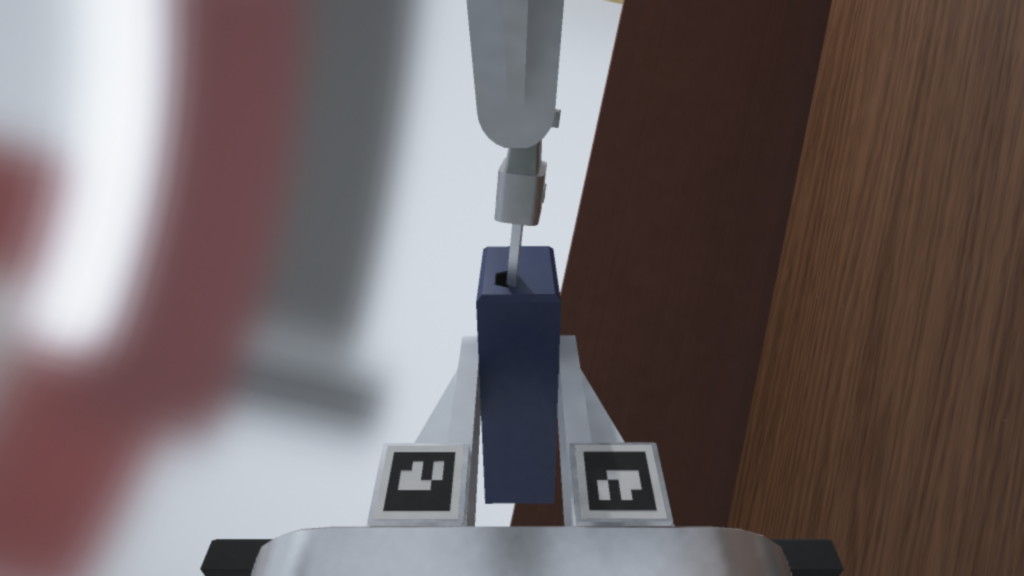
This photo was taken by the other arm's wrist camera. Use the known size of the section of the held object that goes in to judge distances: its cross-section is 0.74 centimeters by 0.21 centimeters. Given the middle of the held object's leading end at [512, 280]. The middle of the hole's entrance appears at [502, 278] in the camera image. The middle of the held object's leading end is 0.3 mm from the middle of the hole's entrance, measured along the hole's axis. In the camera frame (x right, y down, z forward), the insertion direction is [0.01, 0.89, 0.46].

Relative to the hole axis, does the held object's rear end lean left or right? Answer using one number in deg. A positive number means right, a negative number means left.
6
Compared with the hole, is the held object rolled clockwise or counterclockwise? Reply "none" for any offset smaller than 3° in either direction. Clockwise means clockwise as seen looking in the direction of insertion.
Clockwise
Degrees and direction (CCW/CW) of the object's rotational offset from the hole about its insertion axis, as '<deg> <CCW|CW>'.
6 CW
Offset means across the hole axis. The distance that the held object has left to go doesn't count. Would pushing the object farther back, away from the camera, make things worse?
No
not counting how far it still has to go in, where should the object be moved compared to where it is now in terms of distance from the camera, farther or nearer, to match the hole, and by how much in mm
farther, 1.4 mm
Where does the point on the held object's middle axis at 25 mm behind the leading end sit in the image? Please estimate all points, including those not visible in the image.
[522, 174]
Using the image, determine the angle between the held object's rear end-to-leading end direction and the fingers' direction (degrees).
6°
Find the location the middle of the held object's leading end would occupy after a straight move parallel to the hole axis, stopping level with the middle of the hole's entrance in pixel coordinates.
[512, 281]
